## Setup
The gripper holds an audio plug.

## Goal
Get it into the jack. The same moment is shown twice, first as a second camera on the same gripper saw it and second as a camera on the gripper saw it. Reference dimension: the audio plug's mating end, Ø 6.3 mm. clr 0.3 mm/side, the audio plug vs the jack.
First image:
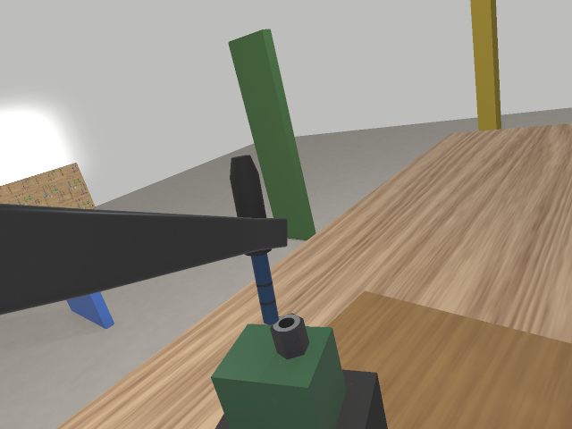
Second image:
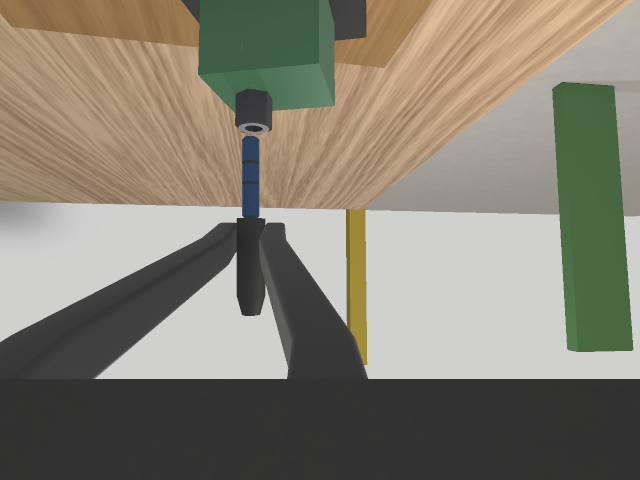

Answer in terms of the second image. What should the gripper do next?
Swing the audio plug's rear end 7.1° toward the camera, pivoting on its tip. Move the audio plug 1.1 mm right and 8.3 mm away from the camera. Then push it straight in.
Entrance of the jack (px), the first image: [286, 322]
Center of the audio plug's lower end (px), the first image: [271, 322]
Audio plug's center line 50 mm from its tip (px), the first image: [248, 199]
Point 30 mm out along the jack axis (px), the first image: [269, 259]
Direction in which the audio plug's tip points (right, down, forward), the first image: [0.16, 0.96, 0.24]
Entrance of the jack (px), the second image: [253, 128]
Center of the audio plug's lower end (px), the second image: [250, 137]
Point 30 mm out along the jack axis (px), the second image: [252, 204]
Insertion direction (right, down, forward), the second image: [0.00, -0.99, 0.10]
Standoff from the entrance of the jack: 6.3 mm
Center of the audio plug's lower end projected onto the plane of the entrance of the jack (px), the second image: [250, 120]
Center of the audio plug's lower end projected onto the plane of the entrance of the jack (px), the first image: [275, 335]
